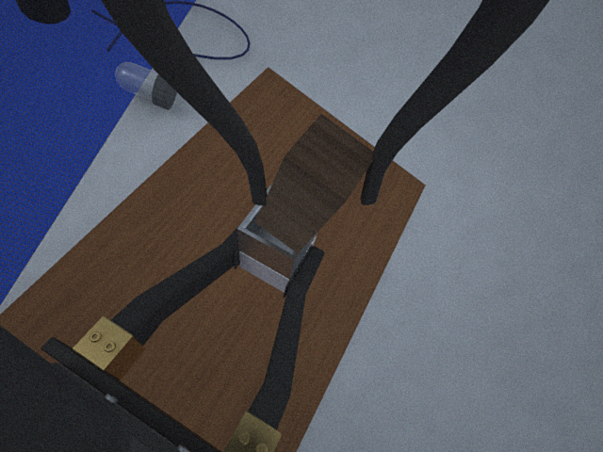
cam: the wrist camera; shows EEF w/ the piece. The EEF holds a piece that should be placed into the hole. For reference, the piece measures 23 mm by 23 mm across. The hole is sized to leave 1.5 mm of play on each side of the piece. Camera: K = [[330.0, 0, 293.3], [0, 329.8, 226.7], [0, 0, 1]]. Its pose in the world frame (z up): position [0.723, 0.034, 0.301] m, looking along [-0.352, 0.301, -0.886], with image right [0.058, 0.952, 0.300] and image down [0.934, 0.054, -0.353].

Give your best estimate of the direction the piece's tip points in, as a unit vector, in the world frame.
[0.04, 0.02, -1.00]

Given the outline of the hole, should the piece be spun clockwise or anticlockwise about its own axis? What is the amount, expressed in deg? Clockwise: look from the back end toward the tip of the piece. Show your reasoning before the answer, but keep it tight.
Across its tip, its midline runs from (269, 204) to (310, 234)
Matched to the hole, that would run from (268, 205) to (311, 233)
So it's rolled about 2° clockwise
=> Anticlockwise, 2°

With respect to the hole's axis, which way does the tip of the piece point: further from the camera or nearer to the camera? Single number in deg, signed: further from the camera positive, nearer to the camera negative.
5

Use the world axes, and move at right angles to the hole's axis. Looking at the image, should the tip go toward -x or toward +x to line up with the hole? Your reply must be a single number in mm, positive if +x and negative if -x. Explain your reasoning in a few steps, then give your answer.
Move to the right ≈ -3.6 mm, along [0.20, 0.96, 0.22]
Move further from the camera ≈ 6.9 mm, along [-0.97, 0.22, -0.11]
x: -3.6 × 0.2 + 6.9 × -0.97 = -7.4 mm
=> -7.4

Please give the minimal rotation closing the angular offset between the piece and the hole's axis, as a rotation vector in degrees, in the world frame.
[10, -7, 0]

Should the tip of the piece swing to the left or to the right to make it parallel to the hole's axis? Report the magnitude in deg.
Right, 11°

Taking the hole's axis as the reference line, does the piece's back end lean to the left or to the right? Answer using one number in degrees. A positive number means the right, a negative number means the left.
11

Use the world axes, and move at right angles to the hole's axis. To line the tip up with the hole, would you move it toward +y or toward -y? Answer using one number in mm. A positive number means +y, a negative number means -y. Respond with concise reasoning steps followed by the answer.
Move to the right ≈ -3.6 mm, along [0.20, 0.96, 0.22]
Move further from the camera ≈ 6.9 mm, along [-0.97, 0.22, -0.11]
y: -3.6 × 0.96 + 6.9 × 0.22 = -1.9 mm
=> -1.9

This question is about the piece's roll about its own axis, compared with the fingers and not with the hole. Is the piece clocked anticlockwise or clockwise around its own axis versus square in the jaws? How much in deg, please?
Clockwise, 32°

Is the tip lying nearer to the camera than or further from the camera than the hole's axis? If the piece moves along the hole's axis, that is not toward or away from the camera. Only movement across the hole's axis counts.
Nearer

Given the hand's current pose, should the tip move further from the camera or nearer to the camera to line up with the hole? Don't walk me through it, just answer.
Further

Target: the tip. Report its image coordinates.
(290, 219)

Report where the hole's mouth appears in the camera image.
(282, 220)

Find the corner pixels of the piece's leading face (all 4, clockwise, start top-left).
(282, 187), (322, 216), (297, 253), (254, 222)

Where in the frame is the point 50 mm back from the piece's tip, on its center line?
(332, 155)

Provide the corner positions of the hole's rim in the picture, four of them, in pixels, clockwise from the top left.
(273, 190), (317, 213), (292, 252), (245, 226)

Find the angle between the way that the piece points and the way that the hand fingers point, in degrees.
20°

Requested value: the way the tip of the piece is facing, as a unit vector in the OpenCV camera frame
[-0.28, 0.39, 0.88]

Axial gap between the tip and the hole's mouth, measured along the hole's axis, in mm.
12.8 mm

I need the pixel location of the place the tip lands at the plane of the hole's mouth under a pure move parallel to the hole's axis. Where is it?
(287, 233)
